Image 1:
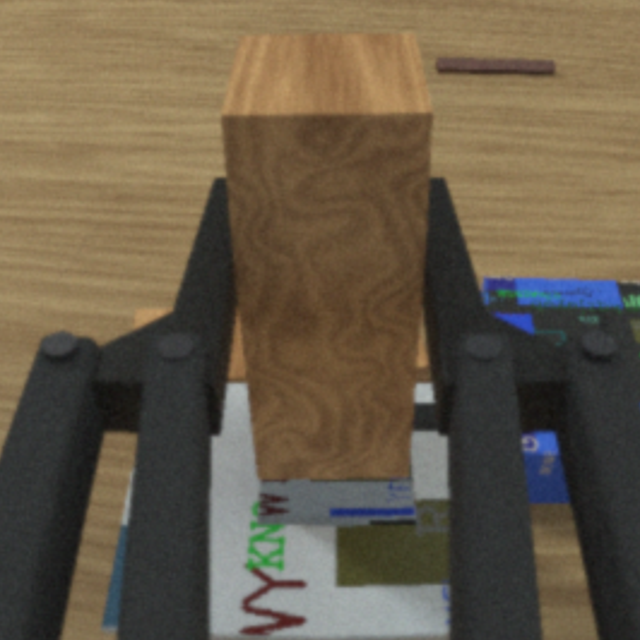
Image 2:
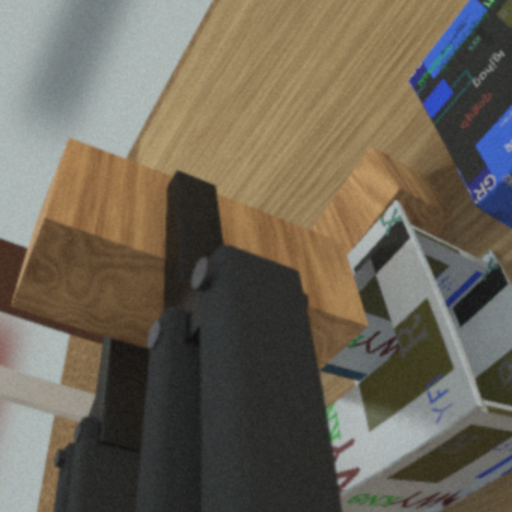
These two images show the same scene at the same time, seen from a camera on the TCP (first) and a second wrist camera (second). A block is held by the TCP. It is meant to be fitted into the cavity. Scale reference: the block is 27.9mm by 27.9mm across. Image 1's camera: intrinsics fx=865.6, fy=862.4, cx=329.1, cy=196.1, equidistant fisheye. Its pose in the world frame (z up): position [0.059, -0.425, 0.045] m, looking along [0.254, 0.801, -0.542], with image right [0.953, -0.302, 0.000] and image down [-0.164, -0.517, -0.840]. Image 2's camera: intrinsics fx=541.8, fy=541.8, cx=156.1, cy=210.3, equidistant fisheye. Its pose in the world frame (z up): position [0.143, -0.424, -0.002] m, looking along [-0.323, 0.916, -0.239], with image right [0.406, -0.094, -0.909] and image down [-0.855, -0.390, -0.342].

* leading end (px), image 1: [332, 423]
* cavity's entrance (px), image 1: [336, 465]
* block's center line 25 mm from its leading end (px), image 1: [331, 329]
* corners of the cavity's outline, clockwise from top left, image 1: [265, 410], [407, 410], [417, 524], [256, 524]
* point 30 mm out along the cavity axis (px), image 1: [337, 356]
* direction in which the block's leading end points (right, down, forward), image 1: [0.01, 0.84, 0.54]
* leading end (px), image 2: [322, 315]
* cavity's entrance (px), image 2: [347, 335]
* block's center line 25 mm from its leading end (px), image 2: [240, 289]
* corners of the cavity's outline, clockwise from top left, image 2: [370, 258], [400, 348], [322, 412], [306, 324]
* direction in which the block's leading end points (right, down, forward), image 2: [0.91, 0.33, 0.23]
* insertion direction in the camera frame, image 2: [0.91, 0.34, 0.24]
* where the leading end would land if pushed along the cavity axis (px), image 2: [341, 321]
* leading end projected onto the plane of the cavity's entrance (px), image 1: [332, 445]

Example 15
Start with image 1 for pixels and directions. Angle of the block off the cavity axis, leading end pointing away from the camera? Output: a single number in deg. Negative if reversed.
0

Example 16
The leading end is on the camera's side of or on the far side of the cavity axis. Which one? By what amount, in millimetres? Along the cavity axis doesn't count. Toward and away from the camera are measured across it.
5.1 mm to the far side

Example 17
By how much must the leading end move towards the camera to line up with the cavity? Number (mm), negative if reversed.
5.1
